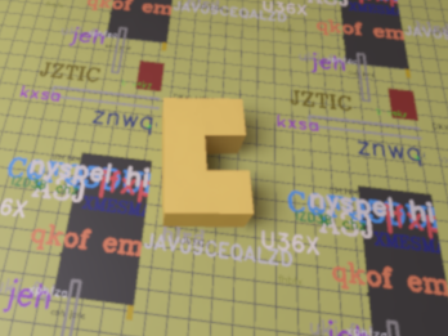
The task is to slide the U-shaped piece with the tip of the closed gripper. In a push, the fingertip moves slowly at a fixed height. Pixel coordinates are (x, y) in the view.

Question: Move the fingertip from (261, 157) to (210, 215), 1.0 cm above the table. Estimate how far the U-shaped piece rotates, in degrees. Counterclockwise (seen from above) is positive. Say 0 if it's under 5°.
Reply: -40
